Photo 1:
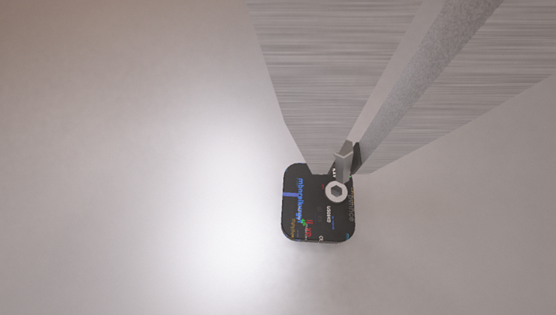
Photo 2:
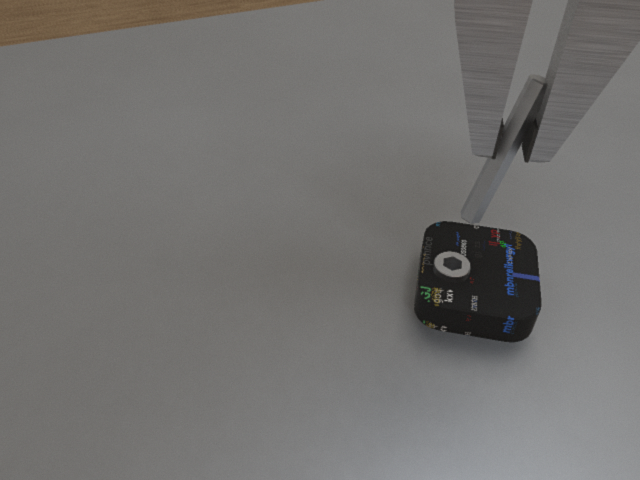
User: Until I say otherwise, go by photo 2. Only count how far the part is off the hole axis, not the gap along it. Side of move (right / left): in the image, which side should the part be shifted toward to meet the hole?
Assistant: Left
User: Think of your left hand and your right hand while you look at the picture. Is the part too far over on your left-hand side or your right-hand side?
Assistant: It's too far over on the right-hand side.
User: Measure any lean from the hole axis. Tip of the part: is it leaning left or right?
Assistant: Left.
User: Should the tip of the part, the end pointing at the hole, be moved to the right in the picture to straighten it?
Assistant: Yes
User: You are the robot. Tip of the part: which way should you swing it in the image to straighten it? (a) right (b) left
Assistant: a
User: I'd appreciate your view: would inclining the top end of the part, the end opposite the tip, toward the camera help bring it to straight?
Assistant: Yes
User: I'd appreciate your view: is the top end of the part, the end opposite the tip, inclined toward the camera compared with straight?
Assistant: No
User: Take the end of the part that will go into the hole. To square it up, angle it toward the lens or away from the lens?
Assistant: Away from the lens
